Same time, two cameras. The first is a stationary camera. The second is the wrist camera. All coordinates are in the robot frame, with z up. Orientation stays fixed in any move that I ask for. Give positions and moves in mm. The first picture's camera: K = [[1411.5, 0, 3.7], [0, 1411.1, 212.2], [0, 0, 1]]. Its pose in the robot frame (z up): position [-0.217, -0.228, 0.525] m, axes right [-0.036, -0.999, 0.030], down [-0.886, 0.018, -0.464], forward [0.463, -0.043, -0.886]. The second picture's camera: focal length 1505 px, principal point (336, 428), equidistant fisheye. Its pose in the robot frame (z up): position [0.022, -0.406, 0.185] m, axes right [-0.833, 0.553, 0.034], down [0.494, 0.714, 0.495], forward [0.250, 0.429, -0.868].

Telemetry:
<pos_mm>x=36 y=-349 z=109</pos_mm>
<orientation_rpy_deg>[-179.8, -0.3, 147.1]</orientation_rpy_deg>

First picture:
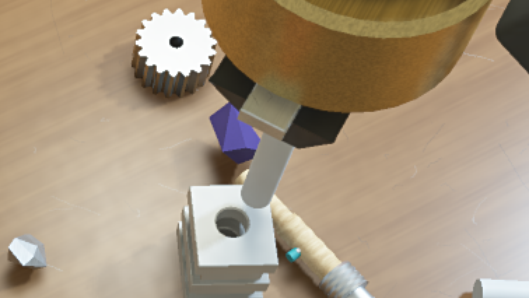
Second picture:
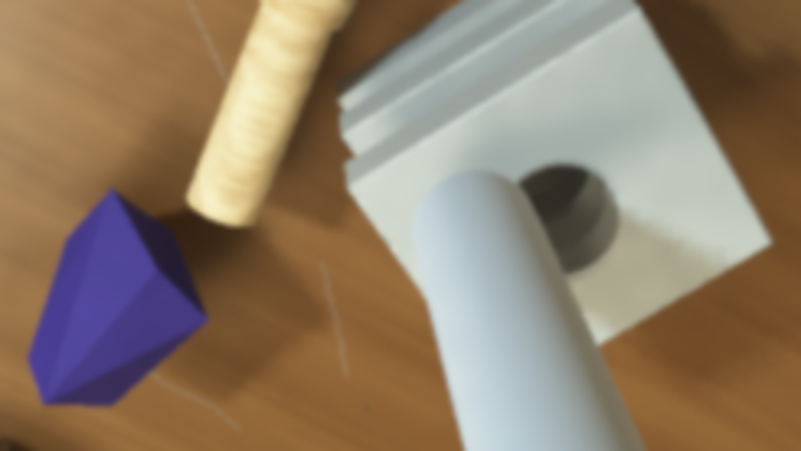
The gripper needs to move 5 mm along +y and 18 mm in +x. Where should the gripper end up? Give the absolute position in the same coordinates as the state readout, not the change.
x=54 y=-344 z=109
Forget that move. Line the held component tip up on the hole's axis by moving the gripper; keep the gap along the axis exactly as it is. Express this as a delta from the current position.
x=-7 y=9 z=0
